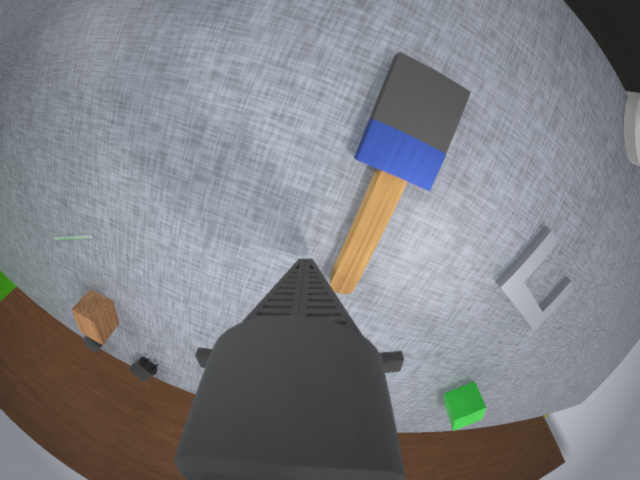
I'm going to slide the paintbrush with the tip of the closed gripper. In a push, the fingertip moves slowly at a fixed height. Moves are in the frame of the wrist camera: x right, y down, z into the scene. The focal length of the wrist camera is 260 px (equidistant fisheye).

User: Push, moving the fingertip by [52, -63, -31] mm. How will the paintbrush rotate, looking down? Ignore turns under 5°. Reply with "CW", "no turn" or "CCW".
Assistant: no turn
